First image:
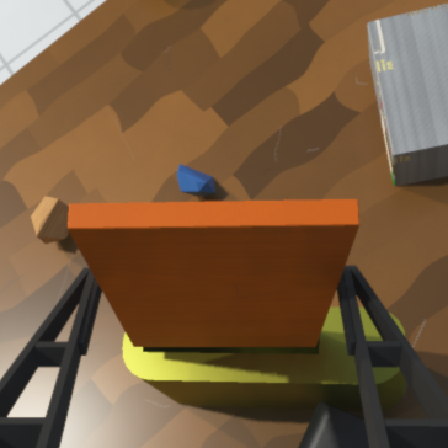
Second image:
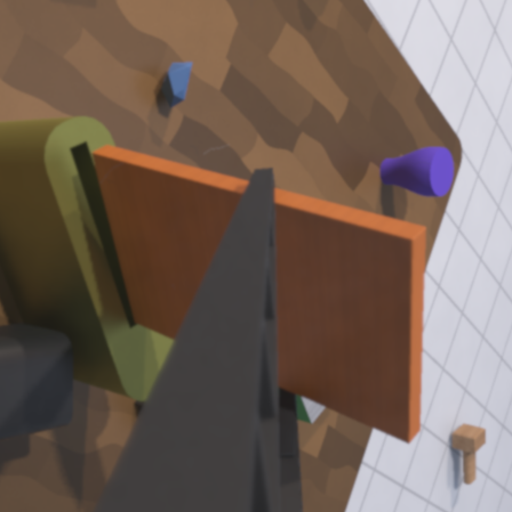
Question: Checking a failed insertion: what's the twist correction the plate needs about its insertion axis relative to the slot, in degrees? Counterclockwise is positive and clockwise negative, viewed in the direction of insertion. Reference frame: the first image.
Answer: -3°

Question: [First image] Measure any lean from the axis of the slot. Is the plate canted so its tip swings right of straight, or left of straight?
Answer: Left

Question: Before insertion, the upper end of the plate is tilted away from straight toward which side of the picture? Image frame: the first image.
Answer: Right
